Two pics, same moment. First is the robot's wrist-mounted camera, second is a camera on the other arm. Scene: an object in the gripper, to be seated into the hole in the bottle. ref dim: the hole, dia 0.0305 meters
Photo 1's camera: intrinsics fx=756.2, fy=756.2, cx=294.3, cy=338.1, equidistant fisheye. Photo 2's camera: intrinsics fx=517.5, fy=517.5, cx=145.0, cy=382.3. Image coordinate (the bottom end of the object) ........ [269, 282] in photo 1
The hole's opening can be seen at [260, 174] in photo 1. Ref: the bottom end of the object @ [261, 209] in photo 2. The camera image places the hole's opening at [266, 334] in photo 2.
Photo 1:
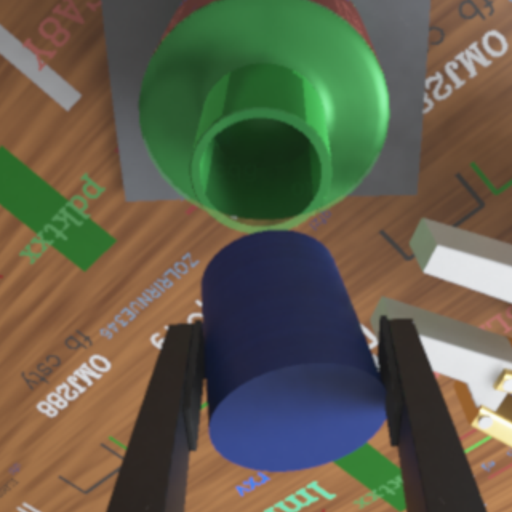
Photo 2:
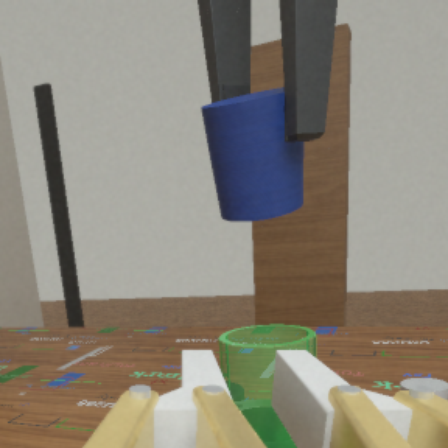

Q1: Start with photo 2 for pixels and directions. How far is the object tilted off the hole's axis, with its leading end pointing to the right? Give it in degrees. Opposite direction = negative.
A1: 3
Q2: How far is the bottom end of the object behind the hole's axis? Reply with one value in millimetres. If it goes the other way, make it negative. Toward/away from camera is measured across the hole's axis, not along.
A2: -3.4
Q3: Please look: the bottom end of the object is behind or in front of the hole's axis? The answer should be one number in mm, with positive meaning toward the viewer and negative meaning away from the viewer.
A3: 3.4
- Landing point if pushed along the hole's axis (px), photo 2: [265, 336]
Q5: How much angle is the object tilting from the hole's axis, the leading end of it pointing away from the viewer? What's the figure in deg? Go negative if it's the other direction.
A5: 13
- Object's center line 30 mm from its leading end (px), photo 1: [295, 400]
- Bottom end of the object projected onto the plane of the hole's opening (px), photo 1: [271, 181]
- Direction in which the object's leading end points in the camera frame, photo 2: [0.20, 0.85, 0.49]
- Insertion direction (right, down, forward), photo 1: [-0.02, -0.62, 0.78]
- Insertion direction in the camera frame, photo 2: [0.10, 0.95, 0.30]
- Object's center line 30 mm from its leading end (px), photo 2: [252, 113]
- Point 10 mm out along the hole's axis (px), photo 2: [265, 308]
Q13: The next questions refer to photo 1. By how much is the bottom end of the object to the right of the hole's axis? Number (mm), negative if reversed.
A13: 2.7
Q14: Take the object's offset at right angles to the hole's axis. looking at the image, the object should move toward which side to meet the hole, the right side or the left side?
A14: the left side
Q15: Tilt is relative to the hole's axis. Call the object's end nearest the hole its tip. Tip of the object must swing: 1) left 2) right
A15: 2
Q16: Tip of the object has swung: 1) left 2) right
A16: 1
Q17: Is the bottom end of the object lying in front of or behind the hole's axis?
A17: Behind
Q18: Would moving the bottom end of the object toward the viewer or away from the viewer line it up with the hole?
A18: Toward
